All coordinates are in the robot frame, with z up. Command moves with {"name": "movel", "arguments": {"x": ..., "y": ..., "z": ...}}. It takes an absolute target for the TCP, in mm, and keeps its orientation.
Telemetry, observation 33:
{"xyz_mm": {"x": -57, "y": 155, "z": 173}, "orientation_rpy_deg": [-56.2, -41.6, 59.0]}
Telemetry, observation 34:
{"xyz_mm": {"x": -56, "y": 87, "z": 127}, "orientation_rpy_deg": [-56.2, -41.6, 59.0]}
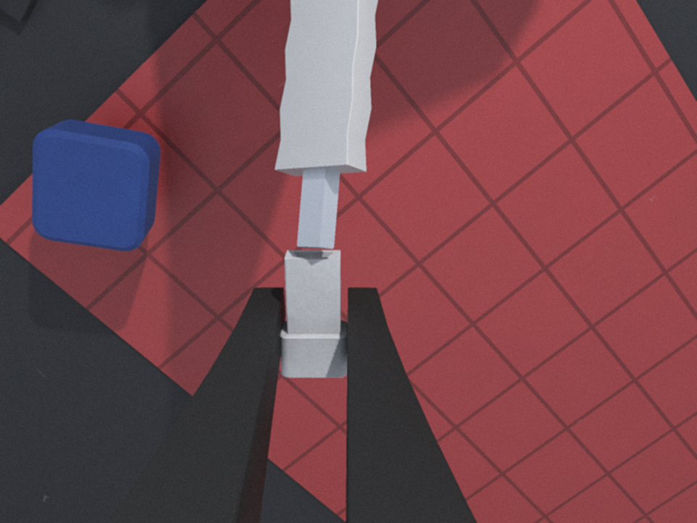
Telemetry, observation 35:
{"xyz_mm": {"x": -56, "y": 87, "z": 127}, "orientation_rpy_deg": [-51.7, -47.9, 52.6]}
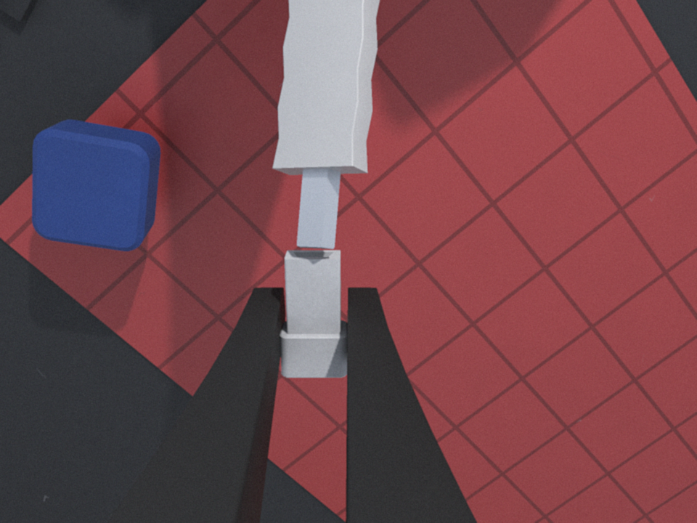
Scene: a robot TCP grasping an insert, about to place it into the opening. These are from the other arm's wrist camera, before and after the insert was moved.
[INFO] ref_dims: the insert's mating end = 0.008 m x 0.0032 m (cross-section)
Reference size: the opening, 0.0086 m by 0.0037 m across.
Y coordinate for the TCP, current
87
